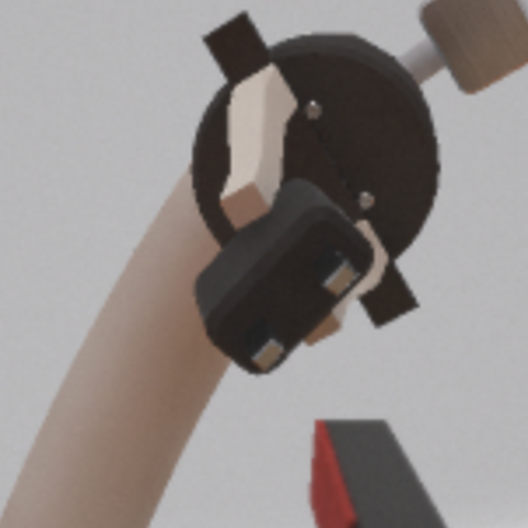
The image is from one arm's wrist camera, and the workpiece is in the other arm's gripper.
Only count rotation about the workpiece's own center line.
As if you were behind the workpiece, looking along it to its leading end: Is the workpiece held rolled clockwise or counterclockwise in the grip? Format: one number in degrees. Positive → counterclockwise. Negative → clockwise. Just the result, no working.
-16
